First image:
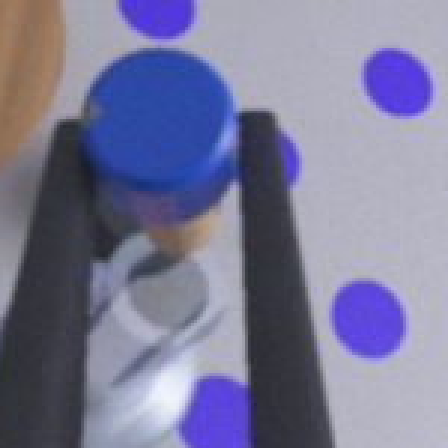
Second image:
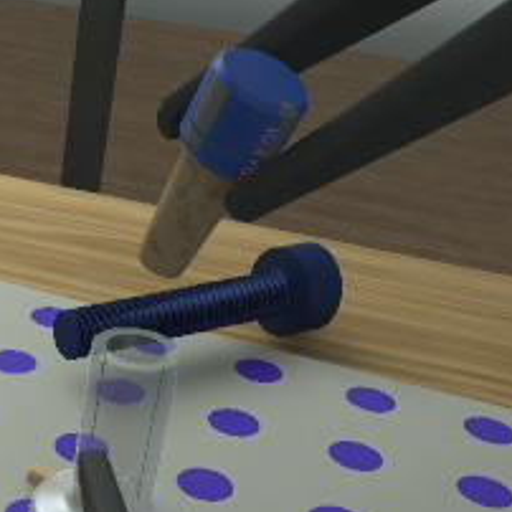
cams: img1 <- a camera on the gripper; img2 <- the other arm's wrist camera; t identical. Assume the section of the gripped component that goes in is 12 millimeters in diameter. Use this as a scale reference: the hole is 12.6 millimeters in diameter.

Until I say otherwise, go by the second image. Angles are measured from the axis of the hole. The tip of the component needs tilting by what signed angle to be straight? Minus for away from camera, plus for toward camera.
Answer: +13°
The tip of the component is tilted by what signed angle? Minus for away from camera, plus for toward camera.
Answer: -13°
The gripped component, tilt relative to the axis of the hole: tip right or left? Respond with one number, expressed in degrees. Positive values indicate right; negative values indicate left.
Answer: -17
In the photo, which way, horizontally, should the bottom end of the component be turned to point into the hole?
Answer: Right
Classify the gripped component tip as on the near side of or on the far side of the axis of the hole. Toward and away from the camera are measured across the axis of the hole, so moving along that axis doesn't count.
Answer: near side
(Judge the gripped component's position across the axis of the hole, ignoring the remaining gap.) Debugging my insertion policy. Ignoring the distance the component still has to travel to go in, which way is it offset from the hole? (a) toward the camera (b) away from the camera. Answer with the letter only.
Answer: a
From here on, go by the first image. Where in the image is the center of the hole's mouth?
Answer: (168, 287)
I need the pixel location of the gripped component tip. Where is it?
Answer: (180, 221)
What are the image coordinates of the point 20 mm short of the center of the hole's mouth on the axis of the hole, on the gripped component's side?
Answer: (211, 243)
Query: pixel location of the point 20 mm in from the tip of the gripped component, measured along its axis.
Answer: (169, 170)
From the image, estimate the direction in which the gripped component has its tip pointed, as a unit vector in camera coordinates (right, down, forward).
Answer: [0.00, 0.29, 0.96]
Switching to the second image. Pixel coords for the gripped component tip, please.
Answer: (160, 260)
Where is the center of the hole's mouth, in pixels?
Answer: (136, 348)
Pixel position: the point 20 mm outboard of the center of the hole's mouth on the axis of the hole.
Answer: (153, 255)
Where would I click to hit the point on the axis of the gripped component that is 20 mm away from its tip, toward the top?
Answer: (211, 171)
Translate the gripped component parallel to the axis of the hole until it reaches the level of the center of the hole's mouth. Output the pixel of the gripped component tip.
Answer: (142, 361)
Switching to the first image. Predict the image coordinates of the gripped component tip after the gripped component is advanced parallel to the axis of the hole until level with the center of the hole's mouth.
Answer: (137, 270)
